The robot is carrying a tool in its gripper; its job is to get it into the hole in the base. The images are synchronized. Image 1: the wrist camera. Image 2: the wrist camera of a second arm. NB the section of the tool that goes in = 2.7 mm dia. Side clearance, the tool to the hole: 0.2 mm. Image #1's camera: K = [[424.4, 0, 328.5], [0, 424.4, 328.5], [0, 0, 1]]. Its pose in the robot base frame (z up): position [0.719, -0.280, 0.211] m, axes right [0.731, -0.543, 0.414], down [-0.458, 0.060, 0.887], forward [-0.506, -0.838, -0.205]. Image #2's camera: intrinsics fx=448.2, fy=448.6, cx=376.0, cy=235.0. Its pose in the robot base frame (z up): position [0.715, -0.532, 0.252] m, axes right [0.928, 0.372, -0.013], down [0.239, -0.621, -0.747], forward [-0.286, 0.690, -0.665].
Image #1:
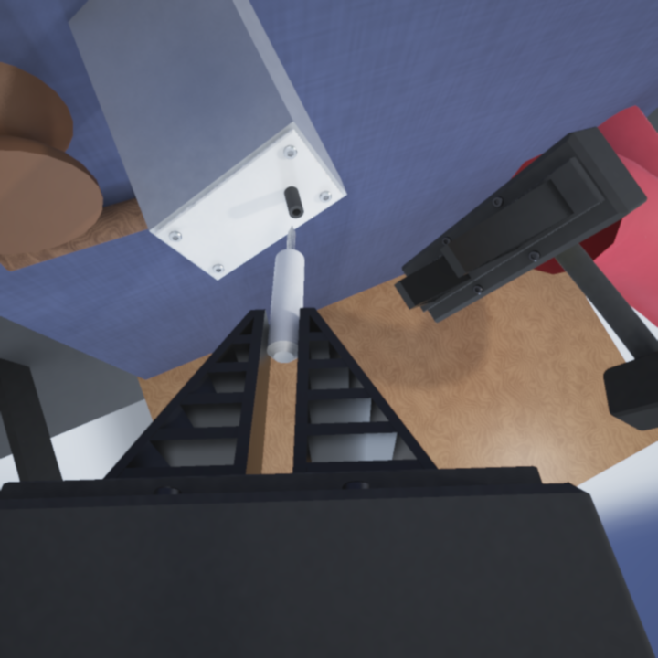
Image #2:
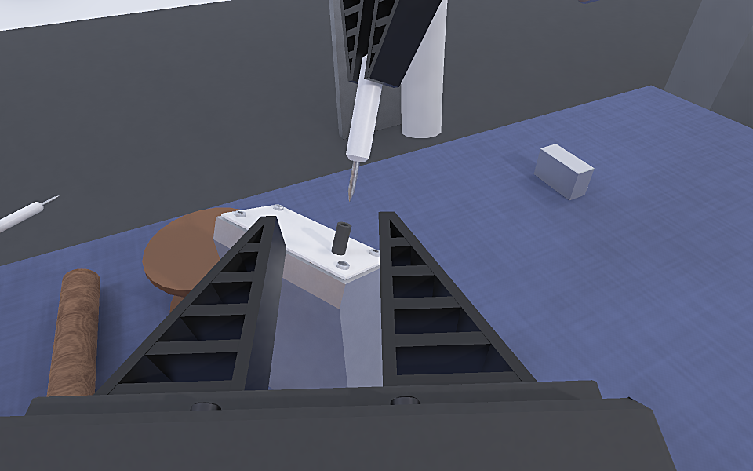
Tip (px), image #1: [292, 225]
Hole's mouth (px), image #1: [296, 212]
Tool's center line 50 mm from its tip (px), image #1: [285, 335]
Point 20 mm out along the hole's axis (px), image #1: [305, 248]
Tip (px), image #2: [349, 201]
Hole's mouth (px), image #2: [344, 224]
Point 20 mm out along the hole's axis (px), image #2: [355, 177]
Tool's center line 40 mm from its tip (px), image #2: [367, 101]
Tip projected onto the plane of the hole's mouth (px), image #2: [344, 222]
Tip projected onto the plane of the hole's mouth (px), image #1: [288, 210]

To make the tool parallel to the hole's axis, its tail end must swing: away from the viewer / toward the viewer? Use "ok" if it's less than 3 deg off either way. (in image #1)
Away

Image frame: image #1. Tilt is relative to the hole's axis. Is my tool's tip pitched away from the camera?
Yes.

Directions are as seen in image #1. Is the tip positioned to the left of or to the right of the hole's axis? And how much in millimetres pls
Left, 2.8 mm

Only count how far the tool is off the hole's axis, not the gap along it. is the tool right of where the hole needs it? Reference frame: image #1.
no

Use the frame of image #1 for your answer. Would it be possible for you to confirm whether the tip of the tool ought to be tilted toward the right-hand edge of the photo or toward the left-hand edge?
It ought to be tilted toward the left-hand edge.

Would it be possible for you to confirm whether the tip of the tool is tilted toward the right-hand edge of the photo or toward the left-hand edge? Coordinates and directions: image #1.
It is tilted toward the right-hand edge.

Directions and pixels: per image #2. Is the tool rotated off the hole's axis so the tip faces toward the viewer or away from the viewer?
Toward
